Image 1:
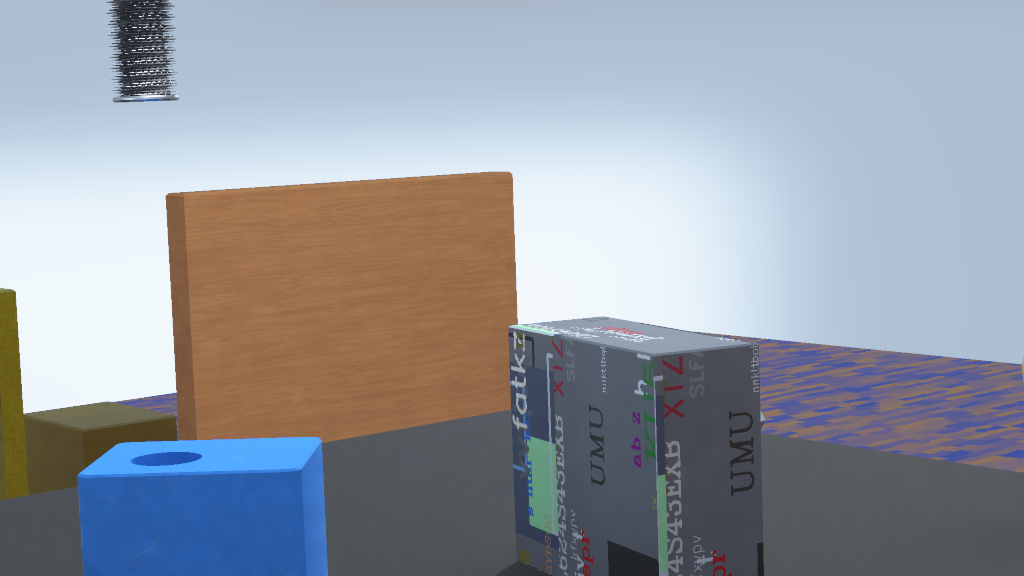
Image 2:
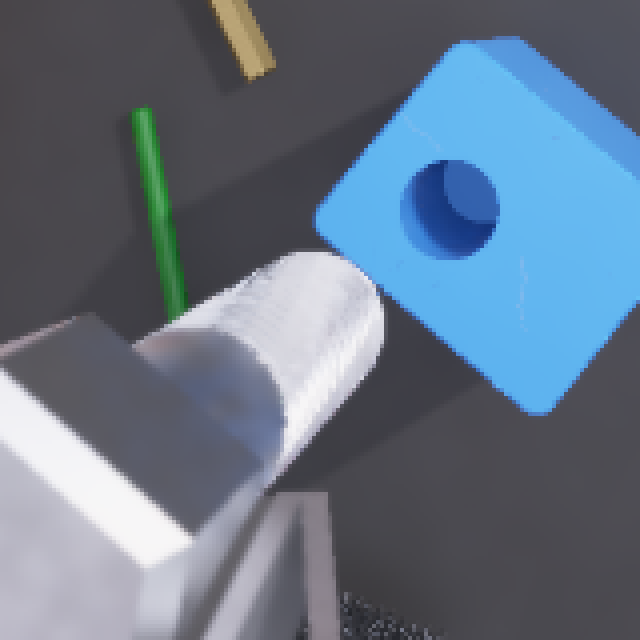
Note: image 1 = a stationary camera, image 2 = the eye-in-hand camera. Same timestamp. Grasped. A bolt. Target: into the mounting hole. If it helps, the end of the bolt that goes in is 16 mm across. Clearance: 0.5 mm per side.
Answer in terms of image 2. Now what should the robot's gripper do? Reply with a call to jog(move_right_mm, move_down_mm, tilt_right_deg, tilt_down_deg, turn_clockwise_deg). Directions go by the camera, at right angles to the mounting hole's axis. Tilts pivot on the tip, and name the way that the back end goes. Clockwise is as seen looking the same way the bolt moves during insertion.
jog(0.1, -0.2, 0, 0, 0)
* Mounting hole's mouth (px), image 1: x=166, y=458
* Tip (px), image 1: x=146, y=101
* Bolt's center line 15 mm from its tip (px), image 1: x=142, y=36
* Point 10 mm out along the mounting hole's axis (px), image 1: x=164, y=417
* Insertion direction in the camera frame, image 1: [0.04, 0.99, 0.10]
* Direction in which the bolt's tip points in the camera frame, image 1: [0.04, 0.99, 0.10]
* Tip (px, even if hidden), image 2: x=312, y=324
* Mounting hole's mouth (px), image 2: x=449, y=209
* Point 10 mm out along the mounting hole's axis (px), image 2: x=439, y=218
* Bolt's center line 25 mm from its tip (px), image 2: x=235, y=388
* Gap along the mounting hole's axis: 84.6 mm
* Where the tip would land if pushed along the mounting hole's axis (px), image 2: x=448, y=210
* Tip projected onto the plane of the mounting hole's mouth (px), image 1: x=166, y=458
